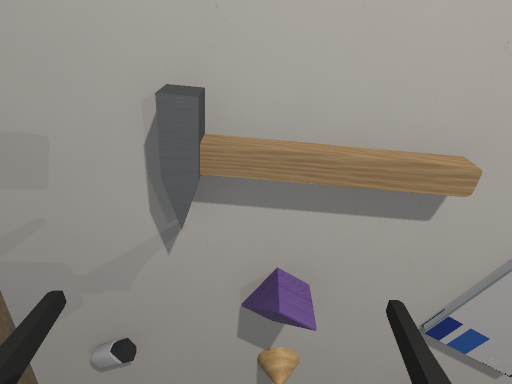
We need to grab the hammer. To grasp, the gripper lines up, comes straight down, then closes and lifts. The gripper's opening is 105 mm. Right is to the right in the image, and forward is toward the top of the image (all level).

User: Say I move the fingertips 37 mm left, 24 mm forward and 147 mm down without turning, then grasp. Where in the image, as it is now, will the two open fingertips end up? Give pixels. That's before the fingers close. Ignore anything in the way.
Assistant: (115, 103) and (268, 107)

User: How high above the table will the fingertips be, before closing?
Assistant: 2 mm

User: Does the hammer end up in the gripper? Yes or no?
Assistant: Yes

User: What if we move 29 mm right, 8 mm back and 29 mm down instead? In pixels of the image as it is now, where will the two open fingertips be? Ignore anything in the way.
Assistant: (177, 257) and (431, 264)

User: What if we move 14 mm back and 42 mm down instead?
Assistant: (122, 247) and (350, 253)

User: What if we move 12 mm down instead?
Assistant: (82, 270) and (376, 278)

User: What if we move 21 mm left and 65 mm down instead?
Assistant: (92, 194) and (301, 199)
